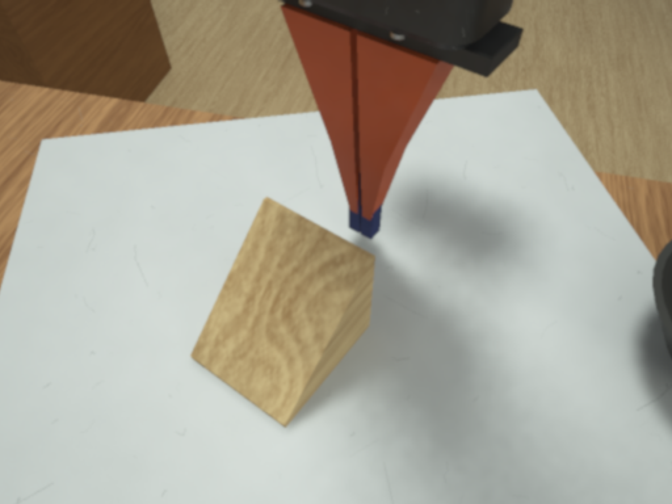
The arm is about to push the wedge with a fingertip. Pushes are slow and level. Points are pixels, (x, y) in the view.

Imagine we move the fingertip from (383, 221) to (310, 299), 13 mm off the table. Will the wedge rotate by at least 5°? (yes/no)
no
